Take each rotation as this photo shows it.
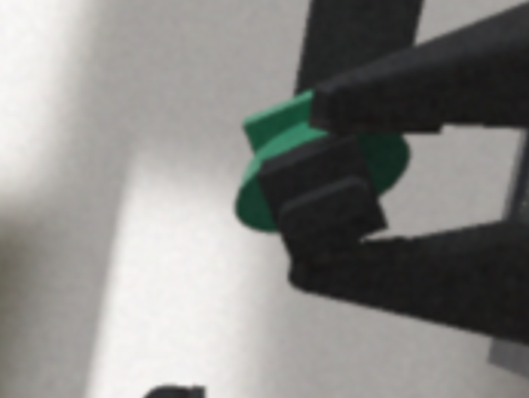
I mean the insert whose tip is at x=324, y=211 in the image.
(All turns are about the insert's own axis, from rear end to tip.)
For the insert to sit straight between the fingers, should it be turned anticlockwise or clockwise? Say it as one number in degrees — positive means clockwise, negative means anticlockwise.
29.4

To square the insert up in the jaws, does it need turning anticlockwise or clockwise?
clockwise

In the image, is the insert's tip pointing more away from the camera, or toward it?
toward
